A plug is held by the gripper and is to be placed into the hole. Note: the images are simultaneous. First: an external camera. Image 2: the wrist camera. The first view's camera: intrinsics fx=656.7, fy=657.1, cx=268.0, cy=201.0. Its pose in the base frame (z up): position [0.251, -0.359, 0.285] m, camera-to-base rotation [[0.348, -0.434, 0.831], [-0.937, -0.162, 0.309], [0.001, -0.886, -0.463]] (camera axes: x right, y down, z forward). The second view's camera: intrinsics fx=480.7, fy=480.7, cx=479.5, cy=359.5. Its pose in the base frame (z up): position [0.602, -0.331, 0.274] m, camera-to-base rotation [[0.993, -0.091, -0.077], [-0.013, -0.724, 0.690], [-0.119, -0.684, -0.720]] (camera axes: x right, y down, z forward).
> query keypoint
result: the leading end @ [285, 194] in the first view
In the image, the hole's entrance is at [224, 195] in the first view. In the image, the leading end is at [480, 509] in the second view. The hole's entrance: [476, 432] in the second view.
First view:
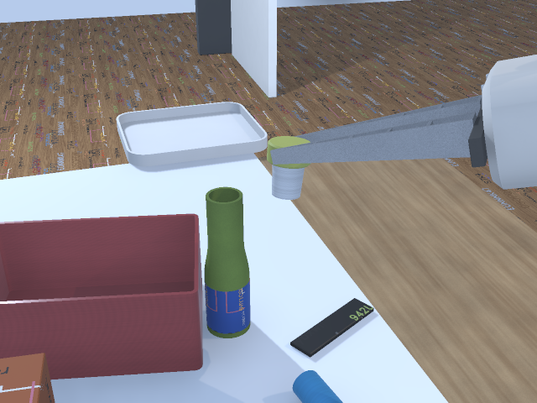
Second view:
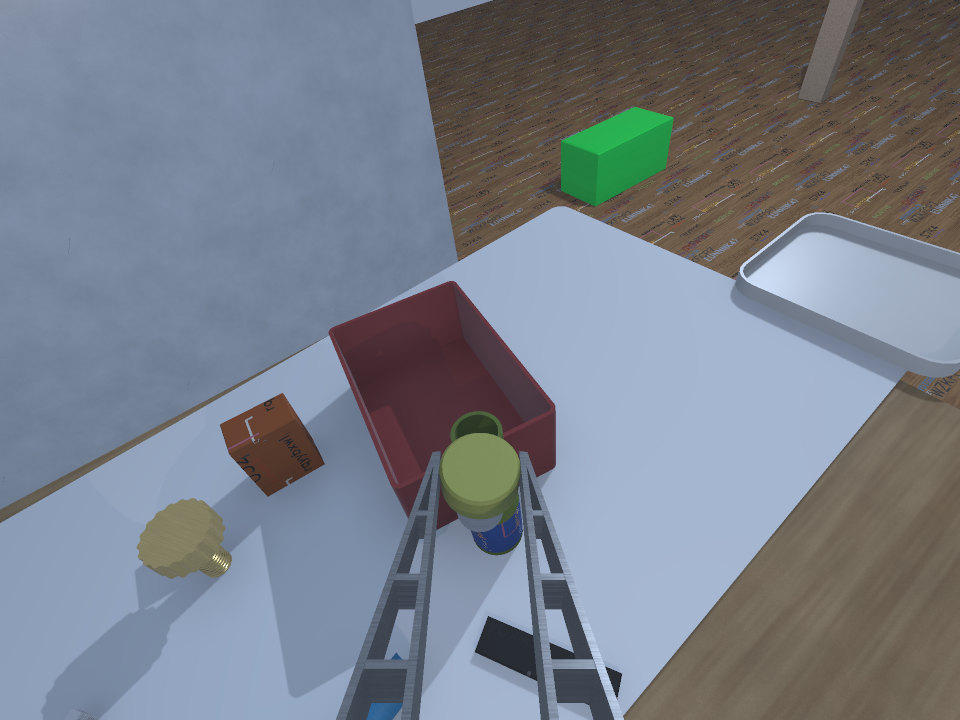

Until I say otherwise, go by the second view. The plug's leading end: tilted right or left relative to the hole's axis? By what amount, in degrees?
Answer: 6° left
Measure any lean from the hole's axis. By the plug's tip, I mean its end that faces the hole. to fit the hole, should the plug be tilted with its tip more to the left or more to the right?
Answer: right
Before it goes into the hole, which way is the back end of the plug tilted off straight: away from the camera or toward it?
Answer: The back end is tilted 3° toward the camera.
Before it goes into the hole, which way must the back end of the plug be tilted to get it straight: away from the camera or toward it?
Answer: The back end must be tilted 3° away from the camera.
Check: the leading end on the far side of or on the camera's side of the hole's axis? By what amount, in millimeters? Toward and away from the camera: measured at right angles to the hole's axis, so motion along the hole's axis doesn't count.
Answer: 39.3 mm to the camera's side
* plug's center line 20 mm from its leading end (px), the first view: [288, 162]
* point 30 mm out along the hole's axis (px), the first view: [222, 150]
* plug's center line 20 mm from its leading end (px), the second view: [480, 484]
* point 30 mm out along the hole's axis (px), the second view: [466, 388]
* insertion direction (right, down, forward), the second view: [0.12, 0.68, 0.72]
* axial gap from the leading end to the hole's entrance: 6.7 mm
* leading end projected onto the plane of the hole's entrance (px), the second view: [482, 517]
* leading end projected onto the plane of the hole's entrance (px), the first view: [285, 204]
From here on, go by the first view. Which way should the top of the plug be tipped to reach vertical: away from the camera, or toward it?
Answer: toward
